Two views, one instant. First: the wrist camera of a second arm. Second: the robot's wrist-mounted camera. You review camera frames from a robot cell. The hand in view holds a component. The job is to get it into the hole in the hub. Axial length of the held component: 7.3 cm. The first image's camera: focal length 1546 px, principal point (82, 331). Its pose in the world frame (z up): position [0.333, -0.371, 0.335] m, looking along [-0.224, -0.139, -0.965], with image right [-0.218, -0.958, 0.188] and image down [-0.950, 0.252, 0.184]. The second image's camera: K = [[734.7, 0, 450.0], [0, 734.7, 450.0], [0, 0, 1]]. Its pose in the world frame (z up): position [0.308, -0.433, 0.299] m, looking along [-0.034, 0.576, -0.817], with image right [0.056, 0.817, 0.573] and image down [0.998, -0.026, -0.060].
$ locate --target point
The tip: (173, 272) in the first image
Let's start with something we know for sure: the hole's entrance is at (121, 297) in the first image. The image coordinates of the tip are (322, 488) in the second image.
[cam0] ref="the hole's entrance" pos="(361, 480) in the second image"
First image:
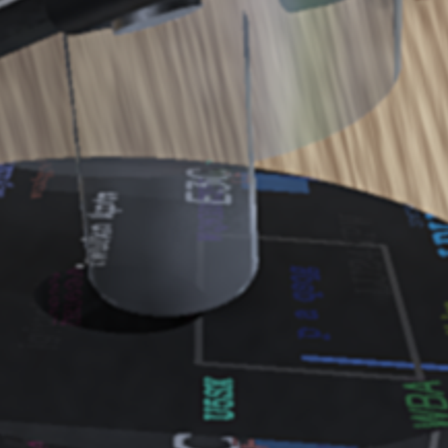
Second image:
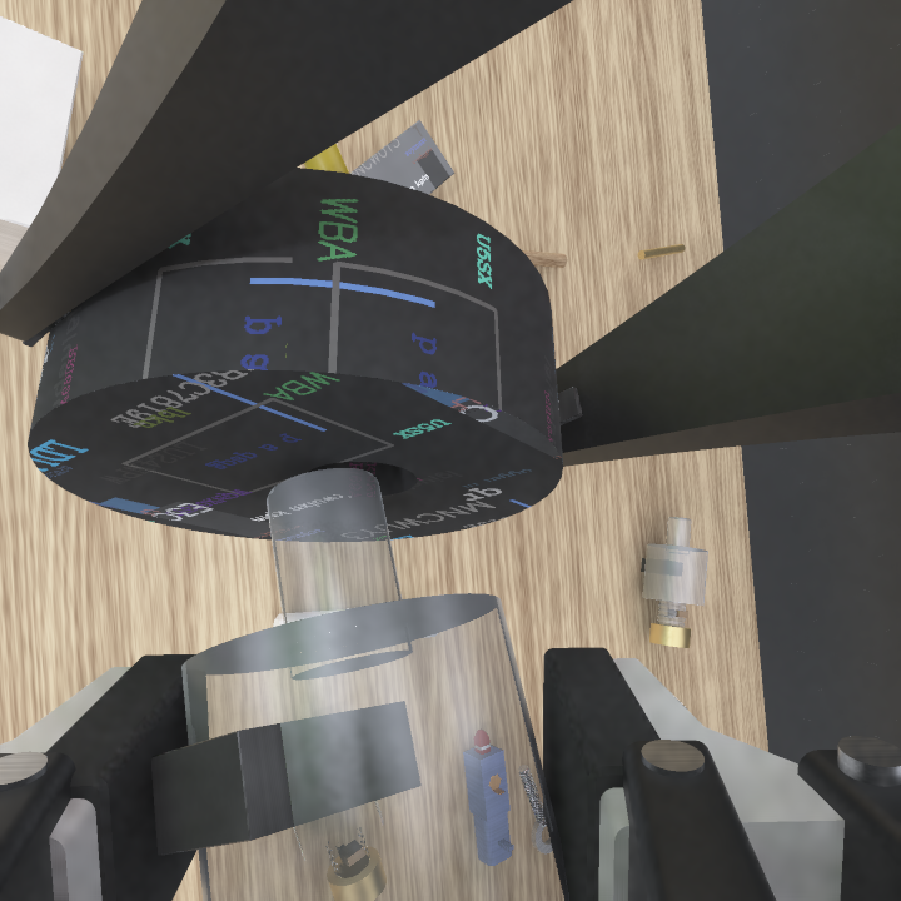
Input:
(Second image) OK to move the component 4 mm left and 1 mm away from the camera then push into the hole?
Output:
Not yet. That move goes the wrong way. Swing the component's rear end 12 degrees left, pivoting on its tip. Shift the component 4 mm right and 1 mm away from the camera. Then guide it straight in.
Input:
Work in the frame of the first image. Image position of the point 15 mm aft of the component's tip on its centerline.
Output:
(160, 96)
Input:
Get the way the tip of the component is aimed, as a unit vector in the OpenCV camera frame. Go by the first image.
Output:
[0.10, 0.83, 0.54]
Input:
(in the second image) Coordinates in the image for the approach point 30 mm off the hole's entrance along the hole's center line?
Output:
(354, 751)
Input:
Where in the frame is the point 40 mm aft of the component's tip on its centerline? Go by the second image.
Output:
(387, 867)
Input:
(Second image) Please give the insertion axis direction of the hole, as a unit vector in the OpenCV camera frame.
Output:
[-0.02, -0.94, 0.35]
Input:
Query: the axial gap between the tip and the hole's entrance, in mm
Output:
1 mm
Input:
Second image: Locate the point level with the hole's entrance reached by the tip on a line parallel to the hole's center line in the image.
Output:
(323, 477)
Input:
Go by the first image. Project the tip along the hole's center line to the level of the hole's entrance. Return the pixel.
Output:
(172, 288)
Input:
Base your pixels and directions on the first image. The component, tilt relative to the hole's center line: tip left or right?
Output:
right
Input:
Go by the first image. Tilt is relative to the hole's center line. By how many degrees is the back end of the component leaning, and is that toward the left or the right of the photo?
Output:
7°, toward the left.
